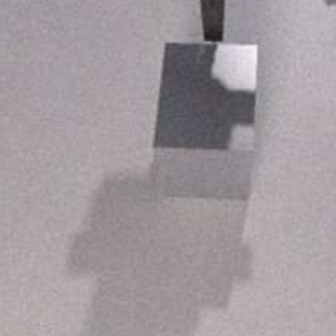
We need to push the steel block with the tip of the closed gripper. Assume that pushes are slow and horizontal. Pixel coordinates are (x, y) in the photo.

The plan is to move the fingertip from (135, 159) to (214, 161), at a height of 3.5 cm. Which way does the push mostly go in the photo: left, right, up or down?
right

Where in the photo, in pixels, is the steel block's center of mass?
(208, 123)

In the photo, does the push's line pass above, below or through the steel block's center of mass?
Below it

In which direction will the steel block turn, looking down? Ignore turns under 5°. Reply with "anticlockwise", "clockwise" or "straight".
anticlockwise
